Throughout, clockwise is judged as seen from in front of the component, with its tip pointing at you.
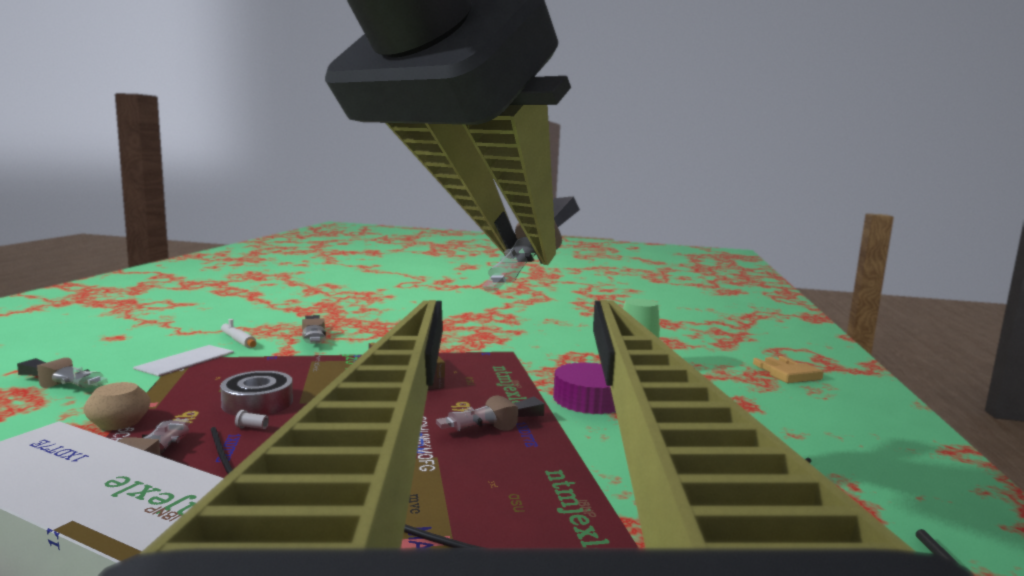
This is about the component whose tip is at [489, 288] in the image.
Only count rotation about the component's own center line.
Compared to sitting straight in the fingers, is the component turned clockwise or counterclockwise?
counterclockwise
